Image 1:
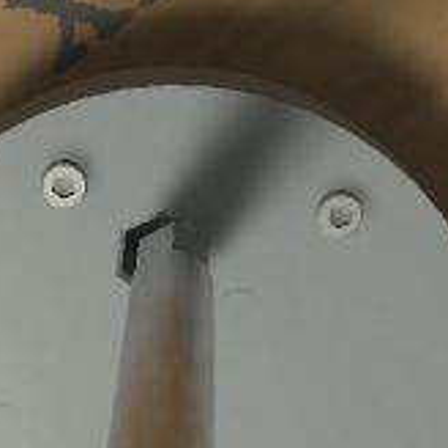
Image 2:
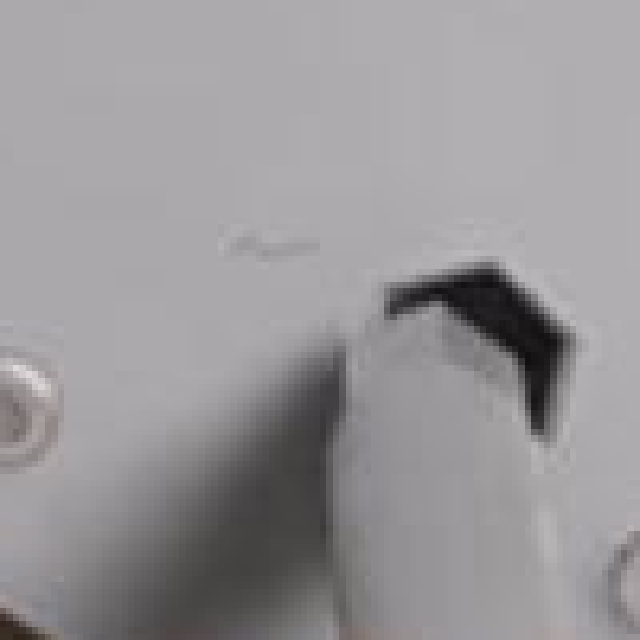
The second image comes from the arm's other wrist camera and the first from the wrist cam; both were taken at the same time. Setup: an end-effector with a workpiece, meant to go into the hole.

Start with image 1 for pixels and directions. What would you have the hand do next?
Tilt the workpiece's back end 4° to the right, pivoting on its leading end. Roll it 7° clockwise, as seen from its back end. Shift the workpiece 2 mm to the left. Then slide it straight in.
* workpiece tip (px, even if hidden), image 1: (174, 258)
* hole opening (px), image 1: (159, 256)
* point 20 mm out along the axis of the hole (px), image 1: (165, 314)
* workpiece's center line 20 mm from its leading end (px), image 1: (169, 325)
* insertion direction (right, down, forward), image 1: [-0.03, -0.41, 0.91]
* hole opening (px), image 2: (464, 370)
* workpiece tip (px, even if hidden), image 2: (425, 394)
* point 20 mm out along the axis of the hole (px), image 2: (451, 531)
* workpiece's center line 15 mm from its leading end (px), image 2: (438, 504)
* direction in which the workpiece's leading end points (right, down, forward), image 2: [-0.16, -0.45, 0.88]
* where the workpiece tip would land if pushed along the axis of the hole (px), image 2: (427, 375)
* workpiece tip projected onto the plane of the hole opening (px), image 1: (173, 251)
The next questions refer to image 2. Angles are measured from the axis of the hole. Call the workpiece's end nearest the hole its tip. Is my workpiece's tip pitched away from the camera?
Yes.
